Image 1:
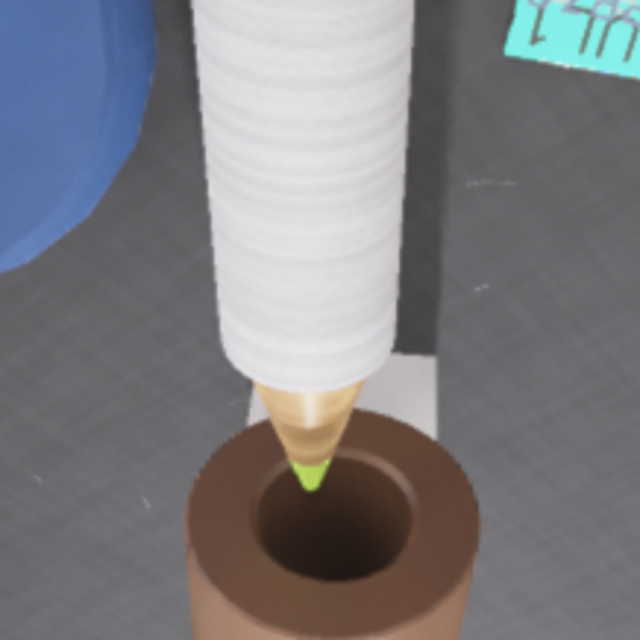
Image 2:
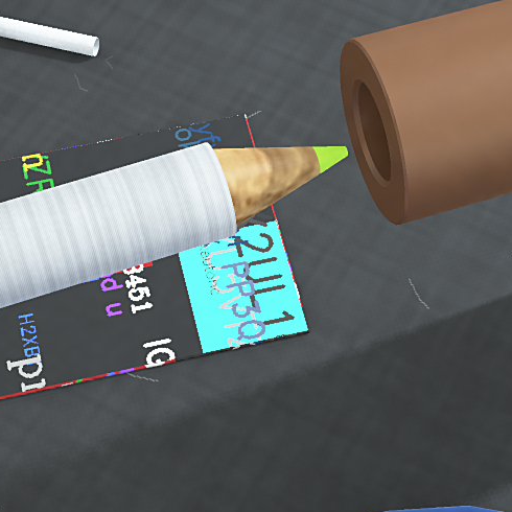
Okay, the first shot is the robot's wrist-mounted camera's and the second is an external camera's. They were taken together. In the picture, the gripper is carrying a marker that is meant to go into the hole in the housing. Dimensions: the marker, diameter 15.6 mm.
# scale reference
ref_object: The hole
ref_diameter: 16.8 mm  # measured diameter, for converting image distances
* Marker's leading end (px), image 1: [310, 483]
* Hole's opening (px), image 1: [335, 511]
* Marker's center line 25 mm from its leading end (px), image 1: [308, 304]
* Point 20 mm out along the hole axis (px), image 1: [344, 381]
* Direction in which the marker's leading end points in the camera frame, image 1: [-0.08, 0.72, 0.69]
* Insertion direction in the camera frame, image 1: [-0.12, 0.72, 0.68]
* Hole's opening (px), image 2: [371, 133]
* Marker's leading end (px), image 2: [346, 151]
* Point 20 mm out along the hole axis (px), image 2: [256, 164]
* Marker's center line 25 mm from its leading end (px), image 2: [201, 194]
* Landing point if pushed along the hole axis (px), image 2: [377, 142]
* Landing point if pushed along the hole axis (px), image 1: [309, 516]
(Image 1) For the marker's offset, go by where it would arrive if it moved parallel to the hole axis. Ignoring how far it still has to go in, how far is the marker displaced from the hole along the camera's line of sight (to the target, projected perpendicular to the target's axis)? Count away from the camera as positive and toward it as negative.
-0.8 mm
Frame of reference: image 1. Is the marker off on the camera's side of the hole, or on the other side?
the camera's side
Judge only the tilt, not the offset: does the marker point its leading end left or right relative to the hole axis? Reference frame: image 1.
Right
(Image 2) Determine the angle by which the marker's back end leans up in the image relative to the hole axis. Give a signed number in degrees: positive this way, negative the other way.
-2
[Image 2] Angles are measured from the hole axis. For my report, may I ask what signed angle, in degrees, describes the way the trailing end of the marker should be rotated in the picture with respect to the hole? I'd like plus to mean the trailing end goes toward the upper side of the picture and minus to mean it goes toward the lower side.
+2°
